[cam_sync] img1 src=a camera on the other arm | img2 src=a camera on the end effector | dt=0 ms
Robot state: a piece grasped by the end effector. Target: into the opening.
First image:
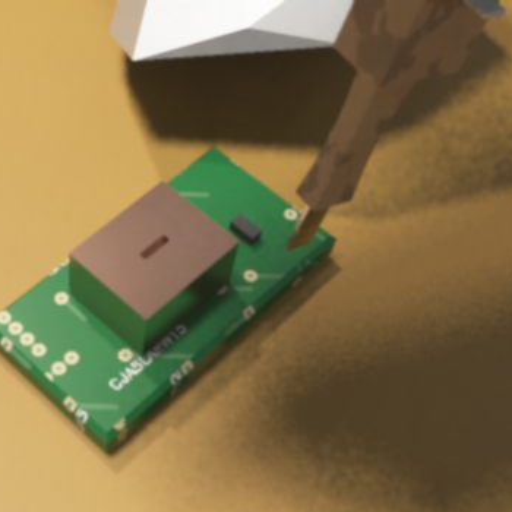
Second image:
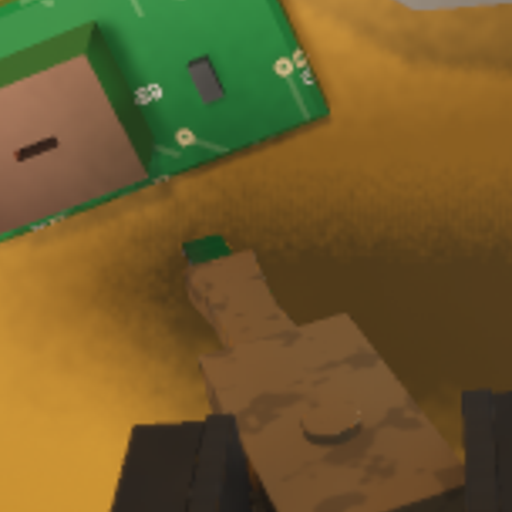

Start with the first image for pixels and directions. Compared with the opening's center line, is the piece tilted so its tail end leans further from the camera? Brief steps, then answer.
If it were straight, the piece would be seen about 38° from end-on
It's seen about 52° from end-on
Its tail end leans 52 - 38 = 14° further from the camera, so its tip points nearer to the camera
=> yes
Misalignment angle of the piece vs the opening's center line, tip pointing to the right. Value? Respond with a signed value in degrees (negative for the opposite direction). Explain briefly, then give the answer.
Tip at [297, 246]
30 mm back along its center line: [395, 58]
If it were straight, that would be at [350, 84]
The difference has a component of 43.3 px to the right
At about 9.08 px/mm, that's 43.3 / 9.08 = 4.8 mm
Its tail end leans asin(4.8 / 30) = 9° that way, so its tip points to the left
=> -9
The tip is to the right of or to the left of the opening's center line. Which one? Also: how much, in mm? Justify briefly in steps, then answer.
Tip at [297, 246], opening at [154, 247]
Gap along the axis ≈ 3.5 mm
Pushed straight in, it lands at [292, 261]
Its miss has a component of 137.4 px to the right
Scale that way ≈ 7.16 px/mm
Offset = 137.4 / 7.16 = 19.2 mm
=> 19.2 mm right
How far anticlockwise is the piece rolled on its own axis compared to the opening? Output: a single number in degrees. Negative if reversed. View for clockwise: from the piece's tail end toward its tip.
-14
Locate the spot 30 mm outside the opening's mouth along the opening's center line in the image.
[172, 91]
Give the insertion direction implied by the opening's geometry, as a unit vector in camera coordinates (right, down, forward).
[-0.02, 0.50, 0.87]
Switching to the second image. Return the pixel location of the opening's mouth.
[36, 149]
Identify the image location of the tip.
[201, 240]
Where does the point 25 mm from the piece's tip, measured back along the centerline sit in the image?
[265, 348]
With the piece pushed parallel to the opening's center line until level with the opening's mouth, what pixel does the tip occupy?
[202, 224]
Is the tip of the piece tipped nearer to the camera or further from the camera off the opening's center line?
further
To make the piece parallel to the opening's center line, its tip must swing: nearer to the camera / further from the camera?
nearer
